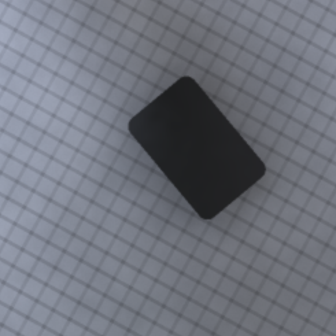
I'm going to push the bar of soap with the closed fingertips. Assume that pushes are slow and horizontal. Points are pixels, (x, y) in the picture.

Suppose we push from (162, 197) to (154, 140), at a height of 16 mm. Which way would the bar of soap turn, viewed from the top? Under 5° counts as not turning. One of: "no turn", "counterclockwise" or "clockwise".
clockwise
